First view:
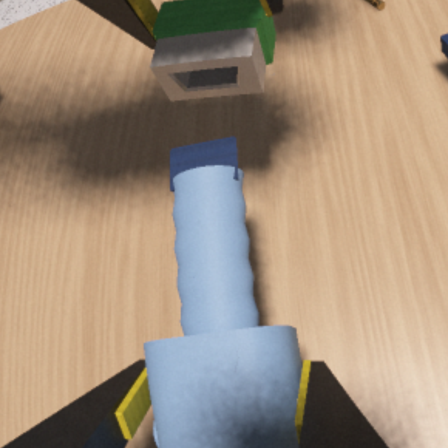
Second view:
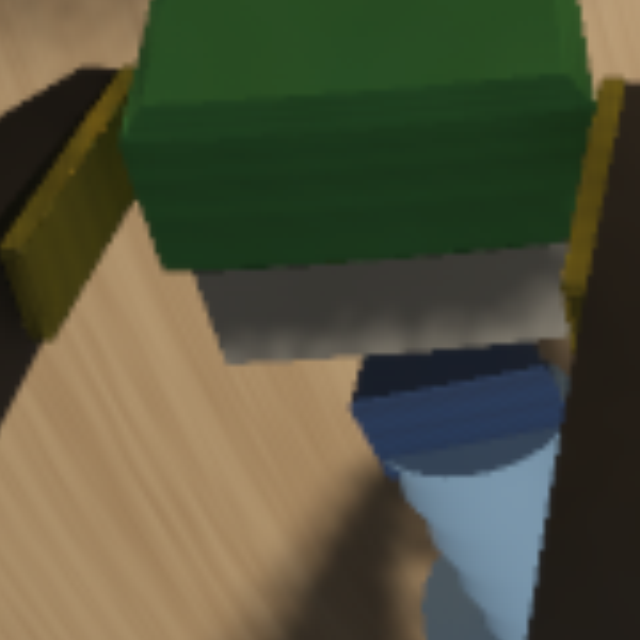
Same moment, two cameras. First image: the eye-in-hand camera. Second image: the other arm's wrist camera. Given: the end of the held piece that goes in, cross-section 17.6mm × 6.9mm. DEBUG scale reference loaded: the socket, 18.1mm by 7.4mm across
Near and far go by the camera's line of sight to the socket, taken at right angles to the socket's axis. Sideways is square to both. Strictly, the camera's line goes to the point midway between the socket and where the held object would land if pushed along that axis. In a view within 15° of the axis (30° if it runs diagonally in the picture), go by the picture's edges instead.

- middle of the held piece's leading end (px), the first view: [206, 148]
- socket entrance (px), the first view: [207, 79]
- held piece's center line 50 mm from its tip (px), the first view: [223, 350]
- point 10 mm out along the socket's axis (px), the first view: [201, 112]
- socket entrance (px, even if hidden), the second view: [409, 273]
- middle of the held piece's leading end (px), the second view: [443, 355]
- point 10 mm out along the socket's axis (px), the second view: [431, 360]
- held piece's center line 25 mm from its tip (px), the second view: [521, 510]
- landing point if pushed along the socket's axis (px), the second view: [409, 214]
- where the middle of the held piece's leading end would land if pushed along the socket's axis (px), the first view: [214, 93]
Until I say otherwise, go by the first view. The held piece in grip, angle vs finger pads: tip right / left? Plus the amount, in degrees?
left, 7°
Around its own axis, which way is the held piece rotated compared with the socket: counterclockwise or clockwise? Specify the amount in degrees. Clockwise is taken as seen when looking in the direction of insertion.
clockwise, 1°
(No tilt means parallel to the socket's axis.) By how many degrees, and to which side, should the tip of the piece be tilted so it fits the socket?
8° to the right
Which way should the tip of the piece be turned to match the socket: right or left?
Right
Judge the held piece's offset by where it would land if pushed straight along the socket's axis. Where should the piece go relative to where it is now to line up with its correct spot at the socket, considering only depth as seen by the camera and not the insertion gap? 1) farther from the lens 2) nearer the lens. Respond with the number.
2
